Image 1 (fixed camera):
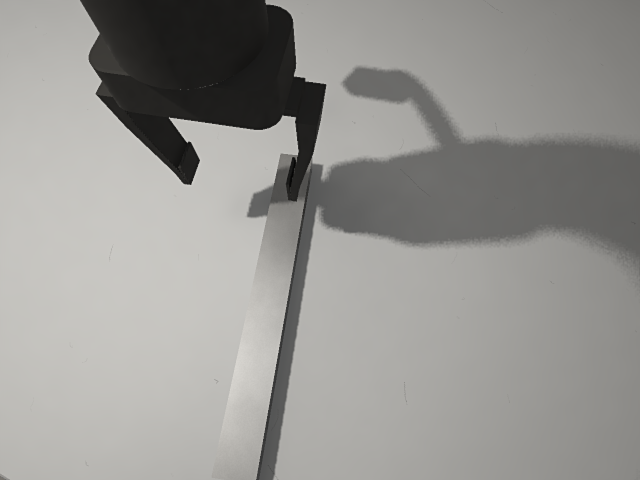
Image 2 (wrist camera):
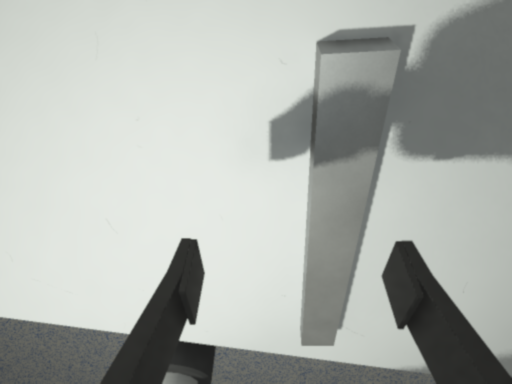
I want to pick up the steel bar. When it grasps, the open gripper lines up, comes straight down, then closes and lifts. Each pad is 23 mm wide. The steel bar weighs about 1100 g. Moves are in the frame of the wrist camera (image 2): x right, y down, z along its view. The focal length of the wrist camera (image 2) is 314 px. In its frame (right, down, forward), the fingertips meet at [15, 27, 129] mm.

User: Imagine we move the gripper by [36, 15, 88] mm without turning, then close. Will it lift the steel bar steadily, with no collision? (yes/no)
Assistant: yes
